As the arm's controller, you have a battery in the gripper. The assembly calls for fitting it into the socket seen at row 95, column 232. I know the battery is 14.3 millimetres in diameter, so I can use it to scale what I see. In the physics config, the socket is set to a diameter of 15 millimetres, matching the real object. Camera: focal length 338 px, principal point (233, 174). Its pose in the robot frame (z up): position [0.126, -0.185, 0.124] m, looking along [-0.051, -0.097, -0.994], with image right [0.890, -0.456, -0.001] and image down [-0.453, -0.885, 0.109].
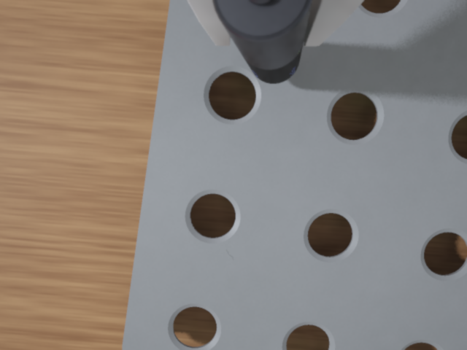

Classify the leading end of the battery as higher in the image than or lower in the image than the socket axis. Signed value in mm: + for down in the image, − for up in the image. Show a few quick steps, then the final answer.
Tip at (274, 58), socket at (232, 95)
Gap along the axis ≈ 8.9 mm
Pushed straight in, it lands at (270, 64)
Its miss has a component of 30.7 px up in the image
Scale that way ≈ 3.3 px/mm
Offset = 30.7 / 3.3 = 9.3 mm
Answer: -9.3
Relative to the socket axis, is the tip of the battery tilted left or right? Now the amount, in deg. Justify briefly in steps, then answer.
Tip at (274, 58)
30 mm back along its center line: (268, 28)
If it were straight, that would be at (292, 21)
The difference has a component of 23.4 px left
At about 5.13 px/mm, that's 23.4 / 5.13 = 4.6 mm
Its rear end leans asin(4.6 / 30) = 9° that way, so its tip points right
Answer: 9° right
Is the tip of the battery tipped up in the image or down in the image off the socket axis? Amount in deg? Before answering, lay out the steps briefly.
Tip at (274, 58)
30 mm back along its center line: (268, 28)
If it were straight, that would be at (292, 21)
The difference has a component of 5.5 px down in the image
At about 5.35 px/mm, that's 5.5 / 5.35 = 1.0 mm
Its rear end leans asin(1.0 / 30) = 2° that way, so its tip points up in the image
Answer: 2° up
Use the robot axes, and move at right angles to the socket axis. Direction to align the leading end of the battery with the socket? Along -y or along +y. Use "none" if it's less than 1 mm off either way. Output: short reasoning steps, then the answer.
Move right ≈ -11.9 mm, along [0.89, -0.46, 0.00]
Move down in the image ≈ 9.3 mm, along [-0.46, -0.89, 0.00]
y: -11.9 × -0.46 + 9.3 × -0.89 = -2.8 mm
Answer: -y
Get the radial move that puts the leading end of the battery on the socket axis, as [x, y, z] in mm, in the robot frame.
[-14.8, -2.8, 0.0]
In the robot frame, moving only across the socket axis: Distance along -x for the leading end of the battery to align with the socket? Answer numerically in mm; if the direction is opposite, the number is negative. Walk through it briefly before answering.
Move right ≈ -11.9 mm, along [0.89, -0.46, 0.00]
Move down in the image ≈ 9.3 mm, along [-0.46, -0.89, 0.00]
x: -11.9 × 0.89 + 9.3 × -0.46 = -14.9 mm
Answer: 14.9
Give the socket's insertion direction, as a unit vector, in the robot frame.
[0.00, 0.00, -1.00]
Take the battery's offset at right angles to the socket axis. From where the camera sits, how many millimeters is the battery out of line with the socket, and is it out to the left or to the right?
11.9 mm, to the right
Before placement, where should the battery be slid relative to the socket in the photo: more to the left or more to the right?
It should be slid more to the left.
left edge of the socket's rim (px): (208, 95)
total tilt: 9°
